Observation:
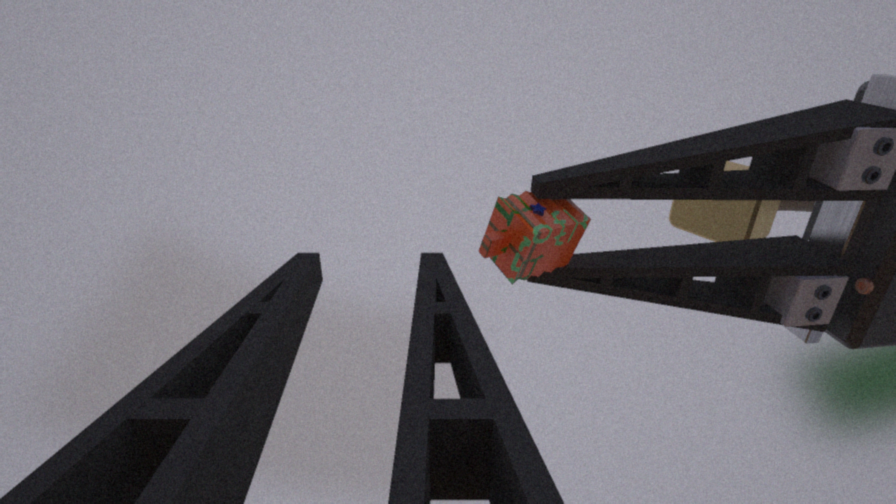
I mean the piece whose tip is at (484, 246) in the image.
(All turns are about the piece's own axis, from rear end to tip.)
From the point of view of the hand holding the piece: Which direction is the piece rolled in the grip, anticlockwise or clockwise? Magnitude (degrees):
anticlockwise, 19°
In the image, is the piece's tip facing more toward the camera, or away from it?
toward
